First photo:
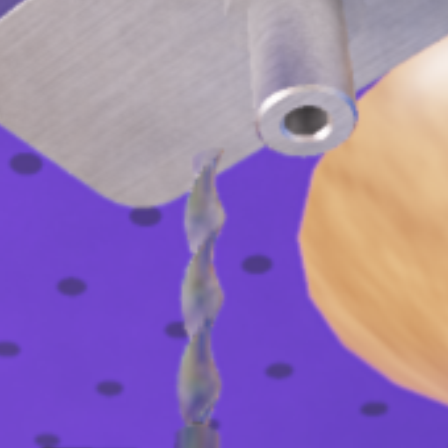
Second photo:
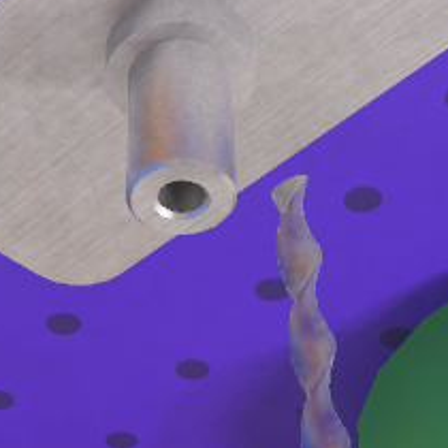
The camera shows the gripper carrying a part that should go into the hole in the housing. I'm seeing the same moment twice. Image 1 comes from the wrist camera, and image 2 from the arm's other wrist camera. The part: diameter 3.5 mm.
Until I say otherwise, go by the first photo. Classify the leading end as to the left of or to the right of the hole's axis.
Left
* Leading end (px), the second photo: (289, 186)
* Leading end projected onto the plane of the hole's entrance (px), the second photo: (288, 173)

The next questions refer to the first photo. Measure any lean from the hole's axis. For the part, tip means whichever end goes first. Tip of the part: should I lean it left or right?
Left.

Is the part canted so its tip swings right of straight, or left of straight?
Right

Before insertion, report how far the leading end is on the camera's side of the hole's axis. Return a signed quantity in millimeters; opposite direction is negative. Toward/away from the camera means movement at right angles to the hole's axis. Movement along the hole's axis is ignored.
-2

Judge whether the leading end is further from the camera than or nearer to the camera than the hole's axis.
Further
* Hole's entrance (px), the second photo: (181, 200)
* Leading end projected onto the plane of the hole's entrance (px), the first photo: (206, 145)
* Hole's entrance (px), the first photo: (306, 124)
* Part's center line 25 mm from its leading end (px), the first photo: (199, 386)
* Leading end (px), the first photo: (207, 156)
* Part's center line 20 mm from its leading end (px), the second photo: (318, 387)
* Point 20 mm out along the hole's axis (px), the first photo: (324, 303)

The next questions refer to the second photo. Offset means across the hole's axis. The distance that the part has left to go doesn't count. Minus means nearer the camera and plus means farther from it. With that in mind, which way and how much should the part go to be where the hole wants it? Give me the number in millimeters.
+3 mm

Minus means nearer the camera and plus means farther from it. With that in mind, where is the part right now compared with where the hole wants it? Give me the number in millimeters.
-3 mm

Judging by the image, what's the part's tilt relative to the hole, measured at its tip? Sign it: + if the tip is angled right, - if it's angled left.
-3°

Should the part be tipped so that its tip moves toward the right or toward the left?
Its tip should move toward the right.

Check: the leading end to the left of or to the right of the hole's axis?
Right

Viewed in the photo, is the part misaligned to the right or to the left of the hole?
Right
